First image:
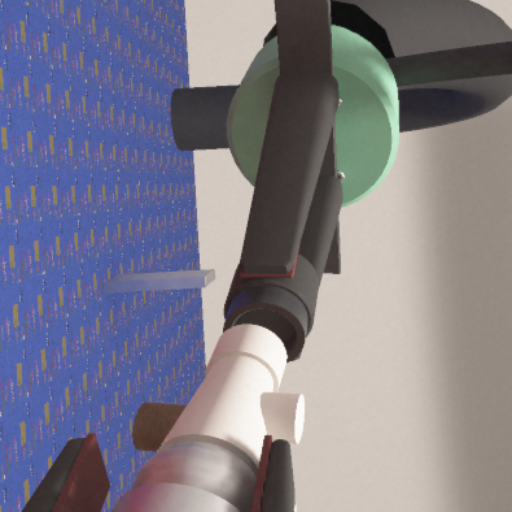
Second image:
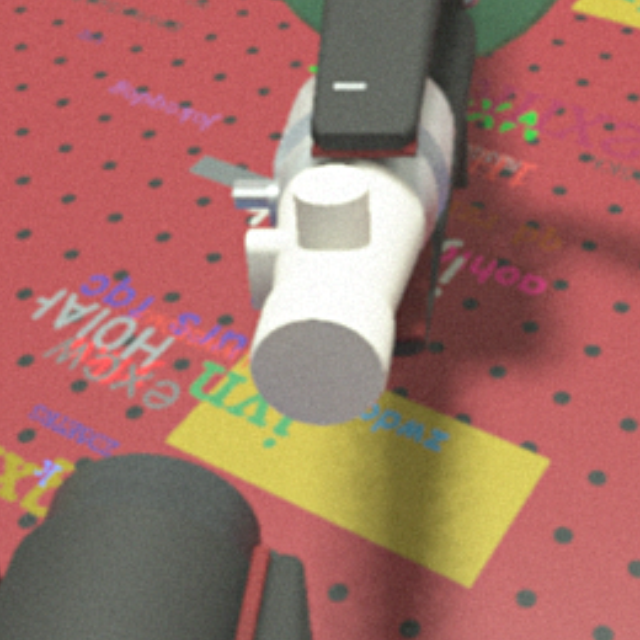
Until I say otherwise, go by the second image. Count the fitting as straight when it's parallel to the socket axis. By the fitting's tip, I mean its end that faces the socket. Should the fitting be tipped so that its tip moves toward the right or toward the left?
Its tip should move toward the right.
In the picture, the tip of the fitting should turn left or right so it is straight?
right
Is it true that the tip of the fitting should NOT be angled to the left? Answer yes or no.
yes
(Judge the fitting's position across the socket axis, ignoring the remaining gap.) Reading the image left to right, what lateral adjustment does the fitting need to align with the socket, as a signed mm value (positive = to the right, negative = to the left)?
-13 mm
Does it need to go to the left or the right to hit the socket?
left
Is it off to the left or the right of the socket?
right
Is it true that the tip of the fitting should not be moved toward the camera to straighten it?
Yes
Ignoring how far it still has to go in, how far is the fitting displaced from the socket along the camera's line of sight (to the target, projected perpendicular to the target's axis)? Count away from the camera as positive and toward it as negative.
-6 mm
